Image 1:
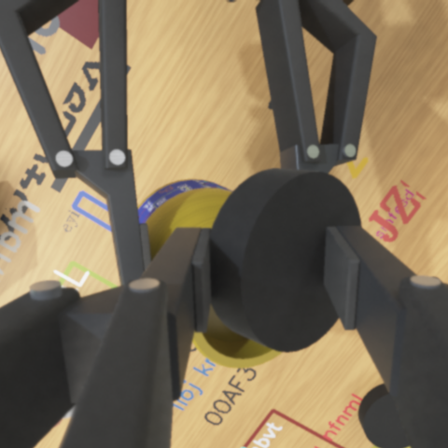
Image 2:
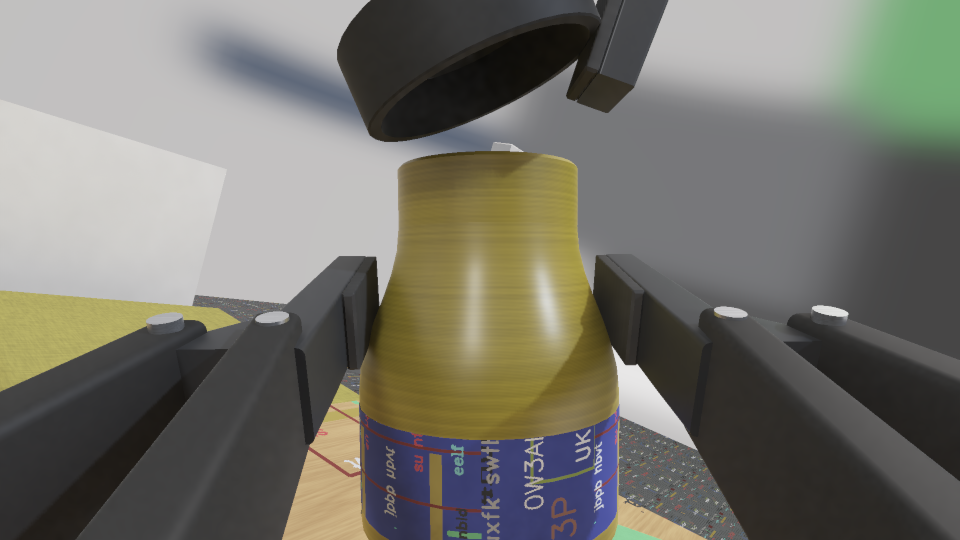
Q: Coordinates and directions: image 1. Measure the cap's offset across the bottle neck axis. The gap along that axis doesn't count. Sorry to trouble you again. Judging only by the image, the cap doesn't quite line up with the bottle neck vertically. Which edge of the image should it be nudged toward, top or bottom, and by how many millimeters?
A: Bottom, 21 mm
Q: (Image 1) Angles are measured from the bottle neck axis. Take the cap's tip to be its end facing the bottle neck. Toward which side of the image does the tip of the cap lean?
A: Left
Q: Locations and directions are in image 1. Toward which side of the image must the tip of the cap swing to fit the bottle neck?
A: Right
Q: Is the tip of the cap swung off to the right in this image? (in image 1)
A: No.
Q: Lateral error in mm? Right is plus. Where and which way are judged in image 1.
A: 2 mm
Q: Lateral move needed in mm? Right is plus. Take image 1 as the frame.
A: -2 mm
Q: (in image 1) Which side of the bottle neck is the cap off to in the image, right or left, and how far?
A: Right, 2 mm
